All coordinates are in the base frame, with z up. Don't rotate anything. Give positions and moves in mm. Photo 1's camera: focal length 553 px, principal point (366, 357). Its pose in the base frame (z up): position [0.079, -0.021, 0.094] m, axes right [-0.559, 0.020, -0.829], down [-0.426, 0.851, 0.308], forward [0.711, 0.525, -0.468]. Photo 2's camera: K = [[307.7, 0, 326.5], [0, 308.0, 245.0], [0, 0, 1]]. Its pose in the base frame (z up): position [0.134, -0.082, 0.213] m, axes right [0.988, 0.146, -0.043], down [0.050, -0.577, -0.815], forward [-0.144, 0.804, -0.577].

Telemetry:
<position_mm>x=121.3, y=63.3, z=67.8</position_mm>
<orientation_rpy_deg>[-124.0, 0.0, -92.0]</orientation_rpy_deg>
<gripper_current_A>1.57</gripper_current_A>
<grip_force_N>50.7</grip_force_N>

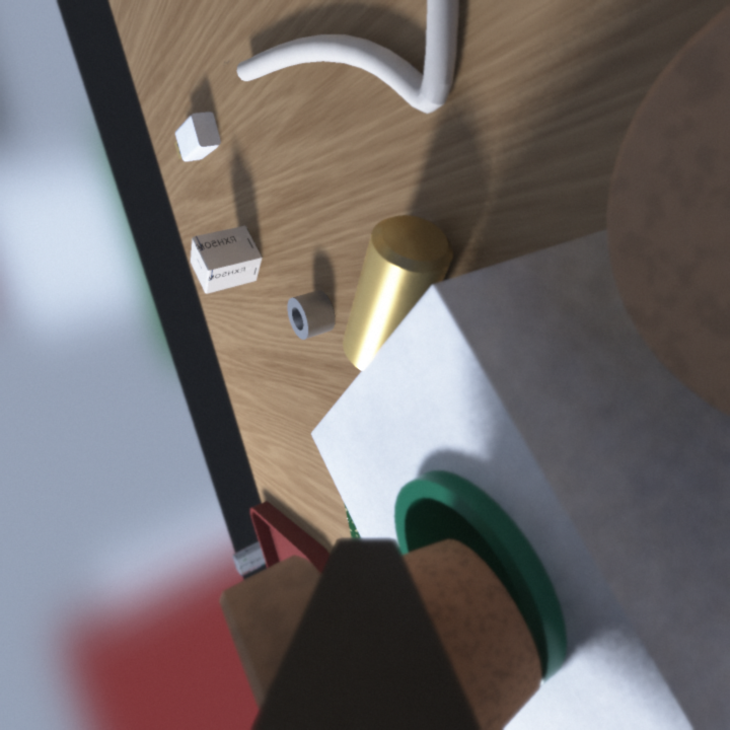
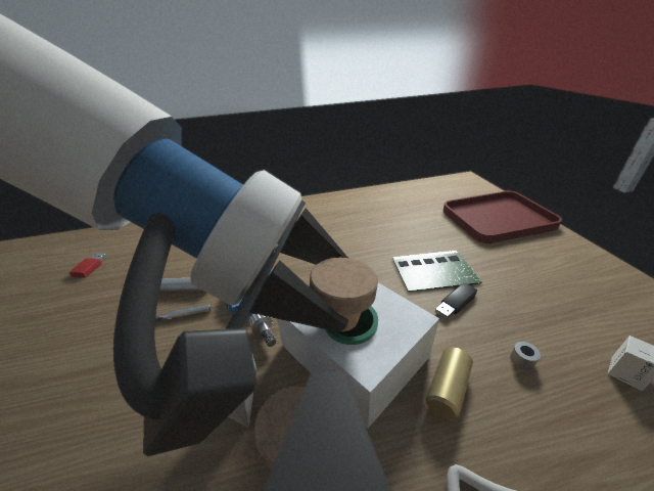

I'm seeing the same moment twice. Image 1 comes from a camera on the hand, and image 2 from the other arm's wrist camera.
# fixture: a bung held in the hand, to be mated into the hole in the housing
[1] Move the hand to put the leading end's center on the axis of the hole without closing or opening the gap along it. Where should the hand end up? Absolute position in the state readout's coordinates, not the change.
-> x=128.7, y=64.9, z=67.8
